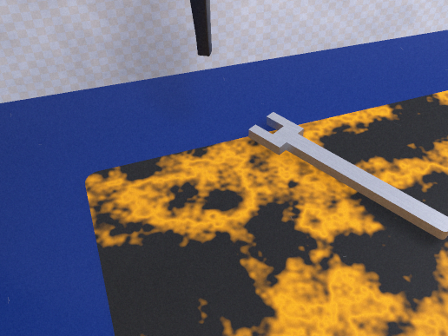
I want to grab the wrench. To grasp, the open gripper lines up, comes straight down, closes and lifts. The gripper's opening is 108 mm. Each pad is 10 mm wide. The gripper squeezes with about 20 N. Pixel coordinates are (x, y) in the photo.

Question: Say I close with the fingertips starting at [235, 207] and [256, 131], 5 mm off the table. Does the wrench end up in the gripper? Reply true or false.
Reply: false
